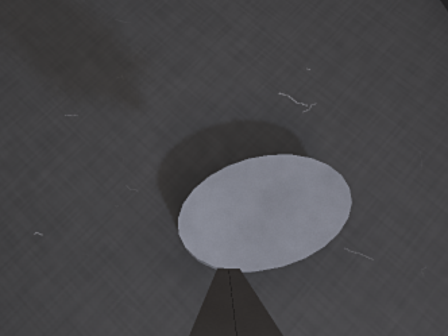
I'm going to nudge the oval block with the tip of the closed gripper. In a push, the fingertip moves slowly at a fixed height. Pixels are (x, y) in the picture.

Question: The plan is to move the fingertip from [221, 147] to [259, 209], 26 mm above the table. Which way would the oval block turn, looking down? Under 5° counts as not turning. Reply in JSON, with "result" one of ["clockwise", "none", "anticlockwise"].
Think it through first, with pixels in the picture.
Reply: In the picture, it goes mostly down.
The center of mass is at [260, 215].
The push's line passes through the center of mass.
Pushing down, through the center of mass, slides it with almost no turn.
Answer: {"result": "none"}
